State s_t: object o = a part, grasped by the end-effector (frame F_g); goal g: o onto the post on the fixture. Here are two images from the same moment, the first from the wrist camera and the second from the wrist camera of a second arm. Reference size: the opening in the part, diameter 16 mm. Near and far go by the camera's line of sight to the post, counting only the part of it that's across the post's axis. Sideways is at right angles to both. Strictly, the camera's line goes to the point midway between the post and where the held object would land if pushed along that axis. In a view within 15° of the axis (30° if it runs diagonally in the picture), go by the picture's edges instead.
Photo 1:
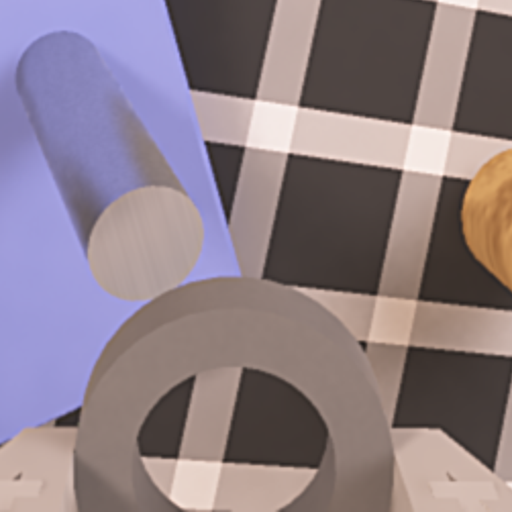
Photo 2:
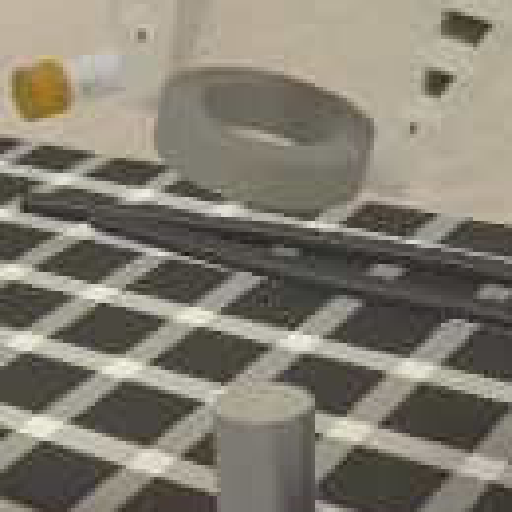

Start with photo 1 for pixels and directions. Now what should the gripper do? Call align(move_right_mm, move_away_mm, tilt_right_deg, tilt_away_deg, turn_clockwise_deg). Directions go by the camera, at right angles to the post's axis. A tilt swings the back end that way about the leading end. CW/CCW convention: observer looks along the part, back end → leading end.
align(0.6, 0.9, 14, 13, 0)
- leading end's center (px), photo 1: (232,425)
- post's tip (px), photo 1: (146,243)
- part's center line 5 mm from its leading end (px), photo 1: (233,462)
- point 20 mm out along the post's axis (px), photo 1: (202,353)
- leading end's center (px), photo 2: (258,159)
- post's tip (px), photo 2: (262,402)
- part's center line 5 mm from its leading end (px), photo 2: (268,119)
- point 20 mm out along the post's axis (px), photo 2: (256,248)
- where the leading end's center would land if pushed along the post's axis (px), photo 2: (268,404)
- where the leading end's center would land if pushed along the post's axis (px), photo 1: (138,239)
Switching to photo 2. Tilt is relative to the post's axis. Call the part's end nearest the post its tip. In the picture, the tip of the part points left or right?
left
